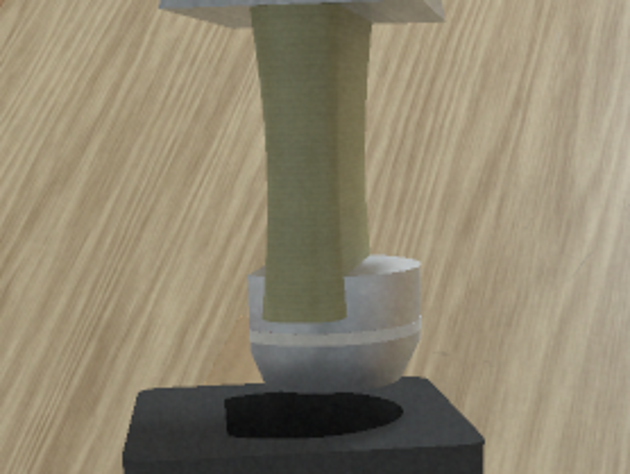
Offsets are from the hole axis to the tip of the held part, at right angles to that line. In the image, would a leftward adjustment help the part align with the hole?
Yes
